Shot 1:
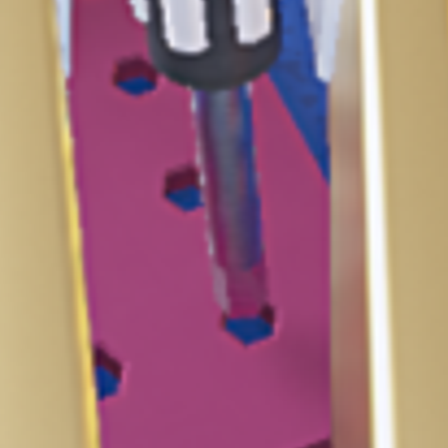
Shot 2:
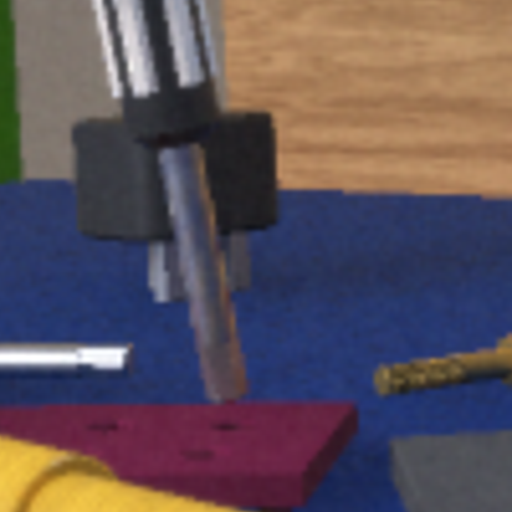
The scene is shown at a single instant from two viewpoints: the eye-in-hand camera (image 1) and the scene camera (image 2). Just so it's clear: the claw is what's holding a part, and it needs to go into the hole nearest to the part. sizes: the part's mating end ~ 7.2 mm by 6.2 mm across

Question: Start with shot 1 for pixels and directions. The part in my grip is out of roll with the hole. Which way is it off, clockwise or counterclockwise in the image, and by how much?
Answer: Clockwise, by 20.1°.
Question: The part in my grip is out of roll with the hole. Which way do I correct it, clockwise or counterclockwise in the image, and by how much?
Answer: Counterclockwise, by 20.1°.
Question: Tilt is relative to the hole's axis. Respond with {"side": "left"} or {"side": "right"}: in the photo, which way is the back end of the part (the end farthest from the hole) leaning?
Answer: {"side": "left"}
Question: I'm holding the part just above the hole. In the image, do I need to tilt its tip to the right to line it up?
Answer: No
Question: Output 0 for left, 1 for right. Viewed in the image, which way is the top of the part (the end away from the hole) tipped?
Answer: 0
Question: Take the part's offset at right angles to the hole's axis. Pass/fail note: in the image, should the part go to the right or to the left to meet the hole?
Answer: To the right
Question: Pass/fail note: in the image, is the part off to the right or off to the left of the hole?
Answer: Off to the left
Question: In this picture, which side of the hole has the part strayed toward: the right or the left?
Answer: It has strayed toward the left.
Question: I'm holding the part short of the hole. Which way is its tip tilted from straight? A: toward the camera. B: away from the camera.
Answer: A
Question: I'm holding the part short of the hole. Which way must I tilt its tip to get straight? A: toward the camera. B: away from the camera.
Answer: B
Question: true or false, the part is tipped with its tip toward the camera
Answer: true
